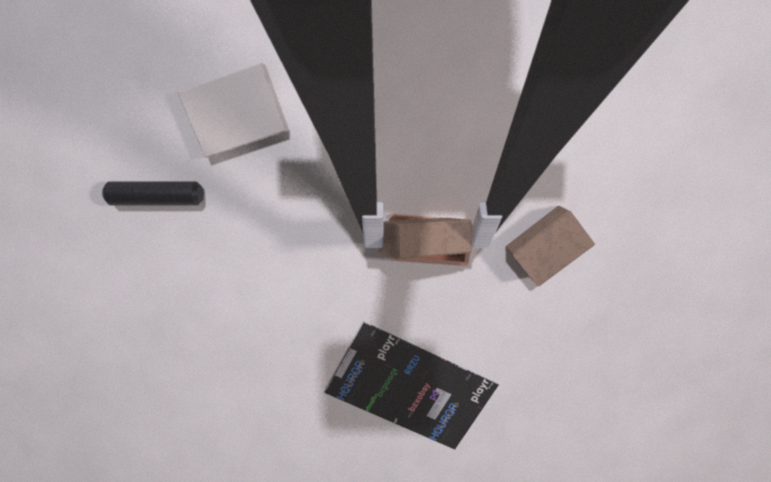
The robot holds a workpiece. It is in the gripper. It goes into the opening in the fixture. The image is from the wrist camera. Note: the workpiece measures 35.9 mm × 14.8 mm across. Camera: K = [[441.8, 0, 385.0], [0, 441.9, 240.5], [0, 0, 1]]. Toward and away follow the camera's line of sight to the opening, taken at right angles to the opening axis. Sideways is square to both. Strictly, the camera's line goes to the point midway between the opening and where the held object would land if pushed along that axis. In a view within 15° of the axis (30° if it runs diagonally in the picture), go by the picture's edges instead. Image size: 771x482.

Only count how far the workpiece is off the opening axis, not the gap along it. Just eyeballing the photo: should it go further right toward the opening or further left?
It should go further right.

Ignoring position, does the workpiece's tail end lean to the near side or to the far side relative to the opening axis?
Near side

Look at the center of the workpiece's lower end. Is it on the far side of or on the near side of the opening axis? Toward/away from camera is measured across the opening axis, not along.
Near side

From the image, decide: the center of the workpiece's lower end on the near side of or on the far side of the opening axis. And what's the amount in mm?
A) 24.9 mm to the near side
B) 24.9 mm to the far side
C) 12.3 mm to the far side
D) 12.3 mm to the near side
D

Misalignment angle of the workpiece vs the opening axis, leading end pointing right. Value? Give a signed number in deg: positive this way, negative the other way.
-22

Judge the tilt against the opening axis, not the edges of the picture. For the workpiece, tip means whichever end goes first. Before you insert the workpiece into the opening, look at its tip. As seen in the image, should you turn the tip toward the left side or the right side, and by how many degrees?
The right side, 22 degrees

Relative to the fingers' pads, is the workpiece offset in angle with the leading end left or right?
Left

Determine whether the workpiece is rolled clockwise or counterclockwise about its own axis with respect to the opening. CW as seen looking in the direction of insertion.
Counterclockwise

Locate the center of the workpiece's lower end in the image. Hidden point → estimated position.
(412, 234)

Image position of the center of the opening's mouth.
(431, 245)

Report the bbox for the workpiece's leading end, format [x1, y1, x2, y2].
[378, 219, 444, 251]

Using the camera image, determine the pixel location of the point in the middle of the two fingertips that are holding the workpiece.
(426, 240)

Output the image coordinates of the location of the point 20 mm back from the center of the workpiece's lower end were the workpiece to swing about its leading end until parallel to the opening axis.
(416, 246)

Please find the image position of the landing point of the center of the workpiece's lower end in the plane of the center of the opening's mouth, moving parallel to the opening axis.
(410, 228)
